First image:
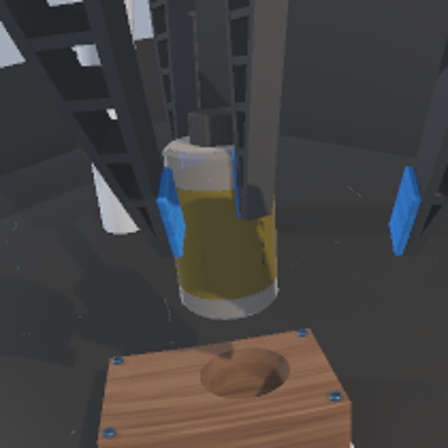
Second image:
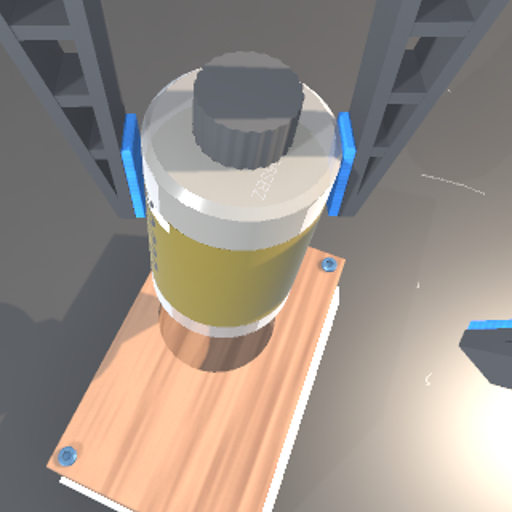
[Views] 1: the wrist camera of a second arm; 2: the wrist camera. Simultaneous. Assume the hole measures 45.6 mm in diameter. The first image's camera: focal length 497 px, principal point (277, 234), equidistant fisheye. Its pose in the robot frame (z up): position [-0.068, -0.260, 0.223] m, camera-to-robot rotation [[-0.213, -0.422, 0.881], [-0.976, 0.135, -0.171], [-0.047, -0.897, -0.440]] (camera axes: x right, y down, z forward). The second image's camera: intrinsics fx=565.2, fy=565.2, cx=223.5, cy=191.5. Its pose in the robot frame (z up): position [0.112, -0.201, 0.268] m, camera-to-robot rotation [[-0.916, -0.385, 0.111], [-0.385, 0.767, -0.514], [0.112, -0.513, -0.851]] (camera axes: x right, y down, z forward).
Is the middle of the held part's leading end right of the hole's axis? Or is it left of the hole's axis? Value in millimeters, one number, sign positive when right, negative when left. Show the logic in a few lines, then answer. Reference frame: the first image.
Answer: Leading end at (229, 296), hole at (244, 371)
Gap along the axis ≈ 44.9 mm
Pushed straight in, it lands at (240, 376)
Its miss has a component of 5.3 px left
Scale that way ≈ 2.0 px/mm
Offset = 5.3 / 2.0 = 2.6 mm
Answer: -2.6

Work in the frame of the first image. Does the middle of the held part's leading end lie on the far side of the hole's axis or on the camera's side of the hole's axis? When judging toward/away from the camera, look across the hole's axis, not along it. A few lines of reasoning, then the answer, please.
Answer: The first image: leading end at (229, 296), hole at (244, 371)
The second image: leading end at (221, 272), hole at (216, 313)
Let g be the gap along the axis, d the offset away from the first image's camera, and s the offset to the right in the first image
s ≈ -2.7 mm
In the first image it looks 34.8 mm out along the axis: 0.83 g + 0.56 d = 34.8
In the second image it looks 2.2 mm across the axis (right is positive): -0.87 d + 0.49 s = 2.2
Solving: g = 44.7 mm, d = -4.0 mm
Answer: Camera's side

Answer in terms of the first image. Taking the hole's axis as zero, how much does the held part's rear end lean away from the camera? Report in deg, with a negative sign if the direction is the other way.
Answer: -4
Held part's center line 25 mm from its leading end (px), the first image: (225, 245)
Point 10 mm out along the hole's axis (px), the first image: (242, 355)
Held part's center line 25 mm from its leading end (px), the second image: (227, 234)
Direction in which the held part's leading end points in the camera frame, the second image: [-0.07, 0.56, 0.83]
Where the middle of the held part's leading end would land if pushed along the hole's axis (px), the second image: (222, 323)

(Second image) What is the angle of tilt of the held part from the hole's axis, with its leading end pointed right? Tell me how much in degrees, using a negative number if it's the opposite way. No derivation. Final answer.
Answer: -4

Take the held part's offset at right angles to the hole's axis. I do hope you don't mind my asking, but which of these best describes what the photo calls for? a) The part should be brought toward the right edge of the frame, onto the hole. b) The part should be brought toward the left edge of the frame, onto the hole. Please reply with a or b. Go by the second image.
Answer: b

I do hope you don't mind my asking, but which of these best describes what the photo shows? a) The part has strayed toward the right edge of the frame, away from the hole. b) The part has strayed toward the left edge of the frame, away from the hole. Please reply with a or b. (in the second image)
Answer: a

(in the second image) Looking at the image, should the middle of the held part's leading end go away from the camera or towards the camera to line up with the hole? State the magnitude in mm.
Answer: 4.2 mm away

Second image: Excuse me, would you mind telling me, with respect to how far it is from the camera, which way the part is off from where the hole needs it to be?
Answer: Too near the camera
